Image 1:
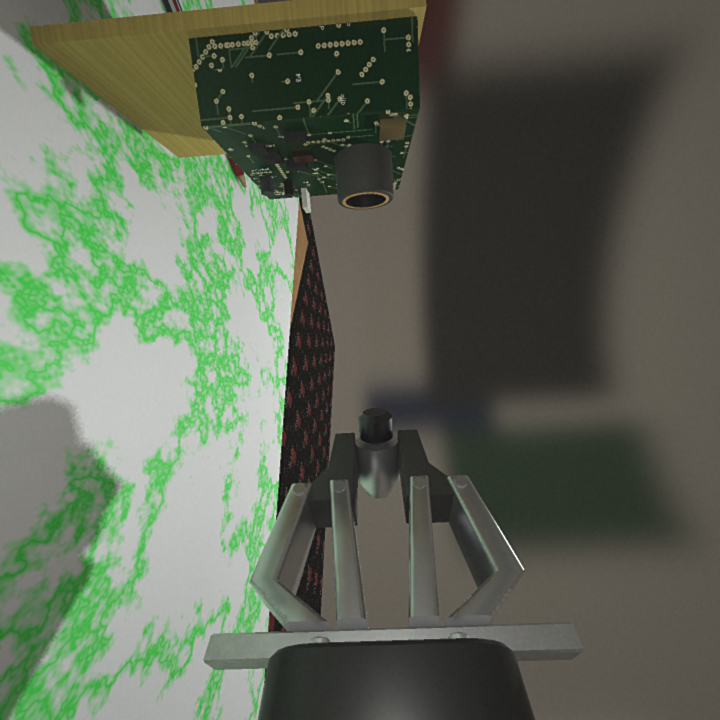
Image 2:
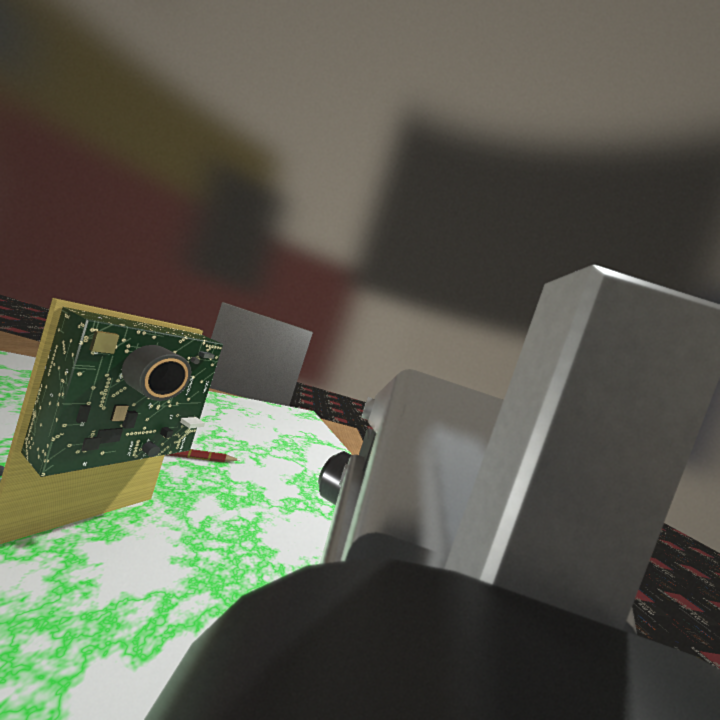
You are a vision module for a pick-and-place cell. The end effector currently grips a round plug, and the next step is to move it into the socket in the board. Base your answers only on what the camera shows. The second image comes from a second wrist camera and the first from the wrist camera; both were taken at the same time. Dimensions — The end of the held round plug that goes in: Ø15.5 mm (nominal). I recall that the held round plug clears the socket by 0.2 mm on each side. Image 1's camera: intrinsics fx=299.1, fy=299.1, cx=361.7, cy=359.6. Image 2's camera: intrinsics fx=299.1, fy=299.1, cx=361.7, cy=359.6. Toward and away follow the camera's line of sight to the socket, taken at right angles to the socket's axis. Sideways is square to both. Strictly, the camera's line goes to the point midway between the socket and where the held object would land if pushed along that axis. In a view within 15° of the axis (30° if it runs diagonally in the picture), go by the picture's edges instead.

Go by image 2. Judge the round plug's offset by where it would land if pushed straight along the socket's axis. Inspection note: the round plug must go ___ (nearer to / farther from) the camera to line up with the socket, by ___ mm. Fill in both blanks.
Nearer to, 3.5 mm
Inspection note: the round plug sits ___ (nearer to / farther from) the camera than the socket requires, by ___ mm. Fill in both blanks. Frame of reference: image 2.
Farther from, 3.5 mm
